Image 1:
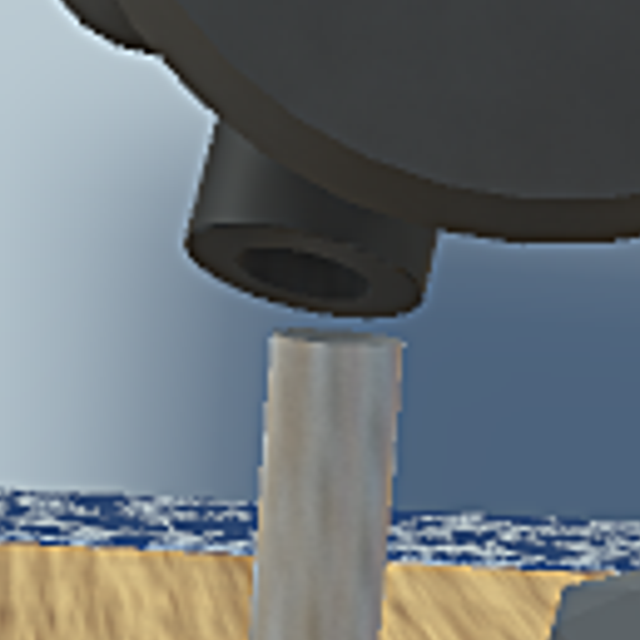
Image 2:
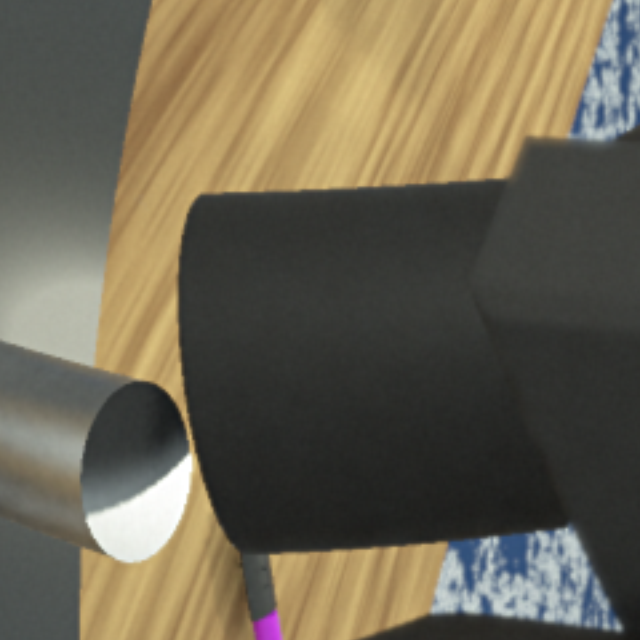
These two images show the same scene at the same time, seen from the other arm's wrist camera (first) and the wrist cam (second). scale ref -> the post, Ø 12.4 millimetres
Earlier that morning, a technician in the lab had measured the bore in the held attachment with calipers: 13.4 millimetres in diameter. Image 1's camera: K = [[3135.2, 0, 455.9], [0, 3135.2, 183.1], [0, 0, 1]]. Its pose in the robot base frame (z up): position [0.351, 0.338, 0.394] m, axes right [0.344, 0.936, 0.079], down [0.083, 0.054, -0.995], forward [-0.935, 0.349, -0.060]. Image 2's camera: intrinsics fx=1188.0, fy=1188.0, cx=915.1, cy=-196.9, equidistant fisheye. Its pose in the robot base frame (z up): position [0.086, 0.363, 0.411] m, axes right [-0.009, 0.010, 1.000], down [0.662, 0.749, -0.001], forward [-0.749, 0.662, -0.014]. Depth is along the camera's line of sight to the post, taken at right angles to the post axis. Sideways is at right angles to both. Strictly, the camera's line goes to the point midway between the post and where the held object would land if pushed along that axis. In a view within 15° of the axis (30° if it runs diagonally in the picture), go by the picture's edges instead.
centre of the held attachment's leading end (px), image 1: [303, 274]
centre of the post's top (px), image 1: [337, 337]
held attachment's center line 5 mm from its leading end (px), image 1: [315, 226]
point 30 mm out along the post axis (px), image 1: [362, 17]
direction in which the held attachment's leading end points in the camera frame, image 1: [-0.21, 0.91, -0.35]
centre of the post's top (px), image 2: [138, 472]
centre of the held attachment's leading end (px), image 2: [220, 374]
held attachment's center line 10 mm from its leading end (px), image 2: [368, 367]
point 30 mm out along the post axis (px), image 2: [573, 560]
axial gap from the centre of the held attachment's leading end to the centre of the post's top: 5.0 mm
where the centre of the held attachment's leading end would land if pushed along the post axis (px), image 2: [159, 360]
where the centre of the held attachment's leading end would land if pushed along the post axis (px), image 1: [299, 326]

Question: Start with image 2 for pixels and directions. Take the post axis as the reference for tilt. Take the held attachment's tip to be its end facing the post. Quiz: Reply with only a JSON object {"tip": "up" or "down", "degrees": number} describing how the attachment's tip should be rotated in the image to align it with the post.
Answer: {"tip": "up", "degrees": 15}

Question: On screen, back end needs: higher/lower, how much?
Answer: Lower, 15°

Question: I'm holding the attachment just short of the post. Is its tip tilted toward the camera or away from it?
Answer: Toward the camera.

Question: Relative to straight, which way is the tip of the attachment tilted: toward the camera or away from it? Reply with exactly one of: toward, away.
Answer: toward

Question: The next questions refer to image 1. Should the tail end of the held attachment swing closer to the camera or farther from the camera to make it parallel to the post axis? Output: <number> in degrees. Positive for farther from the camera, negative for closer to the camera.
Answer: -24

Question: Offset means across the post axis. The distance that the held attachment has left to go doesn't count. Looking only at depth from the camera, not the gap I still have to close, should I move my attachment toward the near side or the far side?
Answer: Toward the near side.

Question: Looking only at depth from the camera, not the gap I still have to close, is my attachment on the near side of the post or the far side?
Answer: It's on the far side.
